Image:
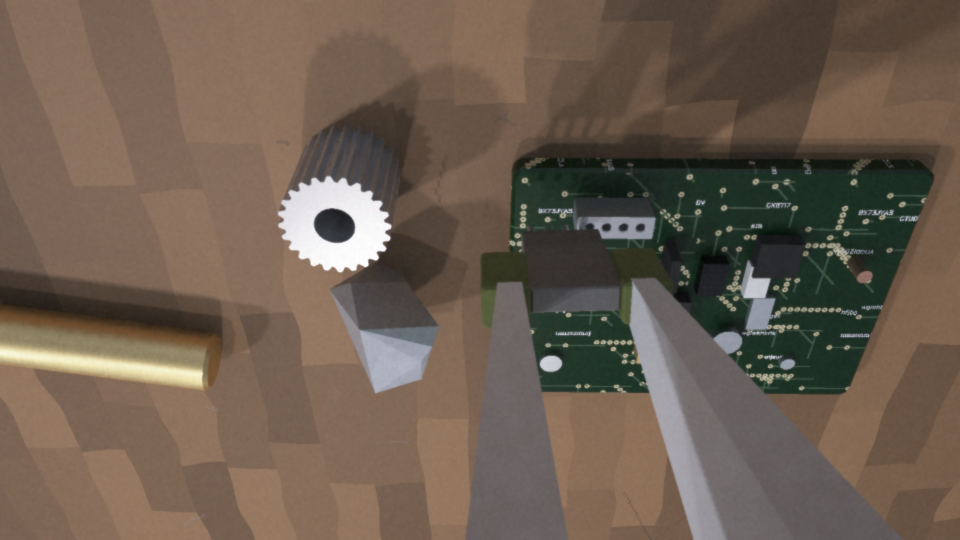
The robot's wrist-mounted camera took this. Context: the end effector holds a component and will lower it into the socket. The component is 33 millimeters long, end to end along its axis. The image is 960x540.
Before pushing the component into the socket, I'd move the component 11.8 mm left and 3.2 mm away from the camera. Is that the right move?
No. That move goes the wrong way. Swing the component's back end 3 degrees left and 11 degrees away from the camera, pivoting on its tip. Move the component 11.8 mm right and 3.2 mm away from the camera. Then slide it straight in.
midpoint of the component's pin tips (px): (556, 227)
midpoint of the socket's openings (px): (615, 228)
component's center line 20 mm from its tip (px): (567, 268)
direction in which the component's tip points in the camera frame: [0.00, -0.42, 0.91]
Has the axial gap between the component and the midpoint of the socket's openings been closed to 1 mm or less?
yes
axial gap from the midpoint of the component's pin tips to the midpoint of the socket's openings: 0.4 mm
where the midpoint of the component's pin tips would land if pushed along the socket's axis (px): (556, 226)
